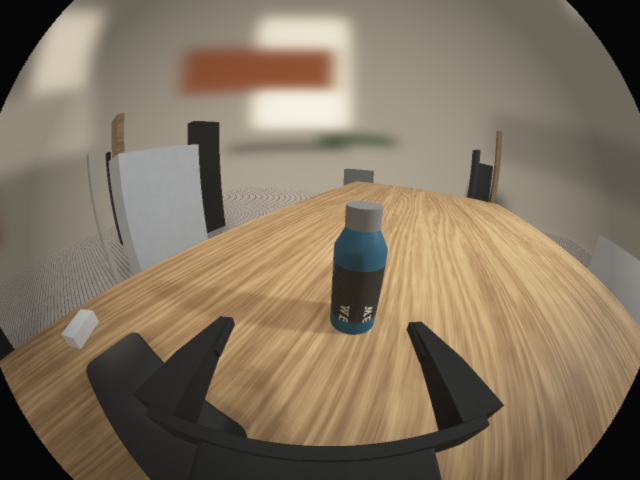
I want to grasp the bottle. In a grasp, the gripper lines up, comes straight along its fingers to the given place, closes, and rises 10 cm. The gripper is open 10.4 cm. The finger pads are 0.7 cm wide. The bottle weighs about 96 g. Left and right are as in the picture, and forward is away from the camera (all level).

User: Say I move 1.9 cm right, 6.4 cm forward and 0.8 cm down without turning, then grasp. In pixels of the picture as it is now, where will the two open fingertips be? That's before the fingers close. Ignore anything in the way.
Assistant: (281, 278) and (401, 279)

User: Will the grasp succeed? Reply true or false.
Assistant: true
